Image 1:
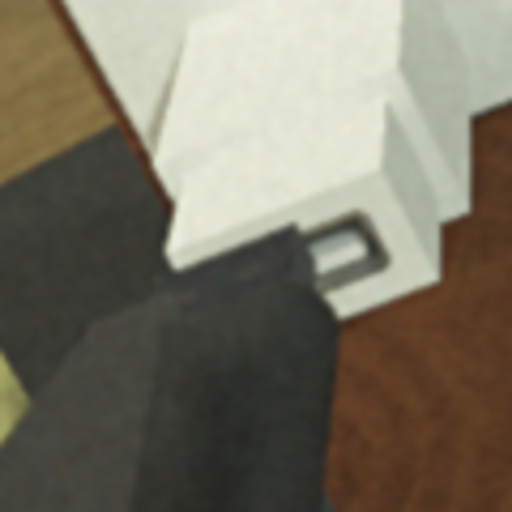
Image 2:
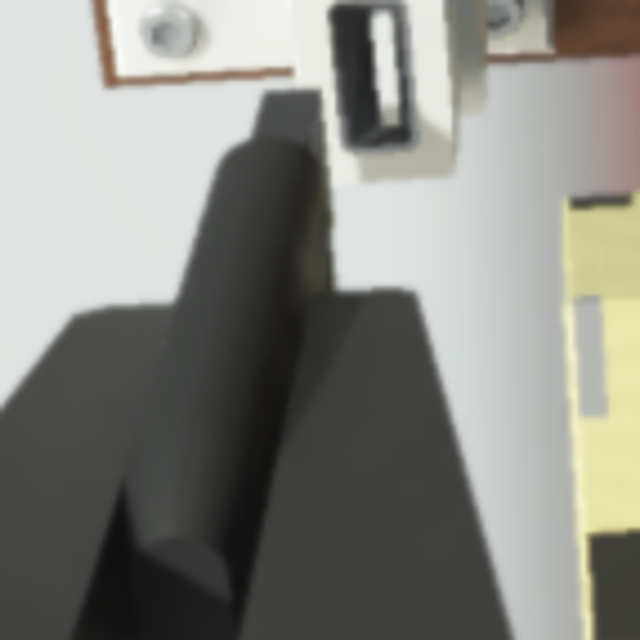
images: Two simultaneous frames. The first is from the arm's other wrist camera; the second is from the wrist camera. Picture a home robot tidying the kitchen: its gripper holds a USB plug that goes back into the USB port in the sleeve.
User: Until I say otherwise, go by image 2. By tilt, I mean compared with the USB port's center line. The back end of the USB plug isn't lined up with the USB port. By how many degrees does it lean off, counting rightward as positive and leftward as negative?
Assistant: -2°
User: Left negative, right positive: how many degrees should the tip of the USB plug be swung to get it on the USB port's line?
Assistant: -2°
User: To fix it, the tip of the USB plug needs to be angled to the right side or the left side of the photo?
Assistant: It needs to be angled to the left side.
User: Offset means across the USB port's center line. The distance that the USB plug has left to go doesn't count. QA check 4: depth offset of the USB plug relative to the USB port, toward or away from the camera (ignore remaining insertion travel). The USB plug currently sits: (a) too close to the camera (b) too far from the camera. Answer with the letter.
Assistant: b
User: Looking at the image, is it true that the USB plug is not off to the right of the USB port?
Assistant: Yes
